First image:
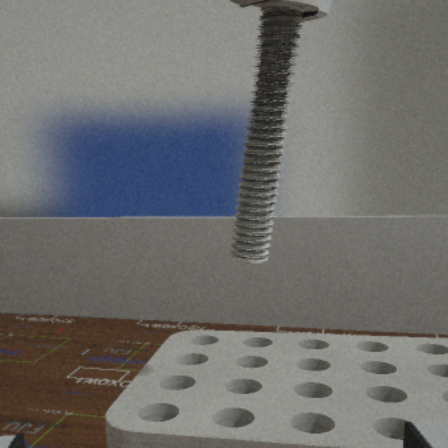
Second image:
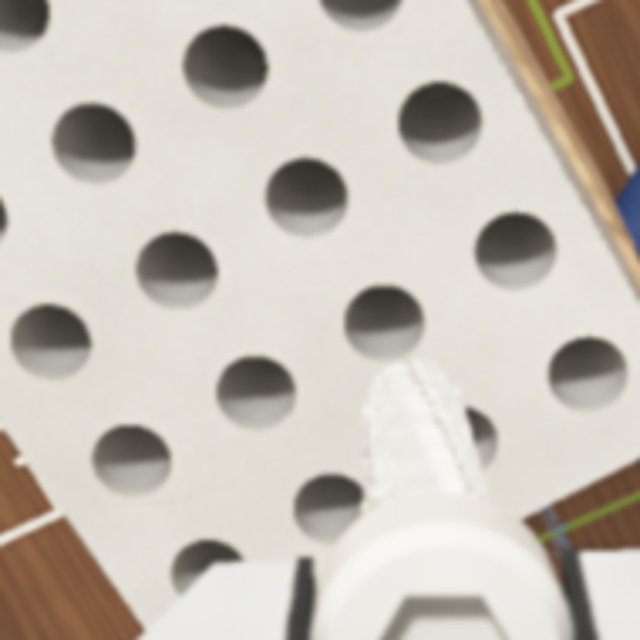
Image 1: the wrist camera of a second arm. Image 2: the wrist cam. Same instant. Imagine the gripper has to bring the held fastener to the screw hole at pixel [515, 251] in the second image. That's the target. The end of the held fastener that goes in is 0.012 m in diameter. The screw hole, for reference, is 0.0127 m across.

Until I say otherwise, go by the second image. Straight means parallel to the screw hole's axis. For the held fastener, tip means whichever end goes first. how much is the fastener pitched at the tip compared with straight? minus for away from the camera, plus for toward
-10.7°
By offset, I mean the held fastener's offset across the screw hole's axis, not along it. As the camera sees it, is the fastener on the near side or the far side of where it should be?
the far side
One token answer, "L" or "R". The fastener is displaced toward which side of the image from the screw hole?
L
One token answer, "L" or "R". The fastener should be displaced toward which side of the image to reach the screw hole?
R
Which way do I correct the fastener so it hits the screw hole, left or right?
right
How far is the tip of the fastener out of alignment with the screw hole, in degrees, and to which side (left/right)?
2.6 degrees, left
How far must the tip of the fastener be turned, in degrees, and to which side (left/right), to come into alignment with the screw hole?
2.6 degrees, right
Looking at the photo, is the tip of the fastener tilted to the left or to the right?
To the left.
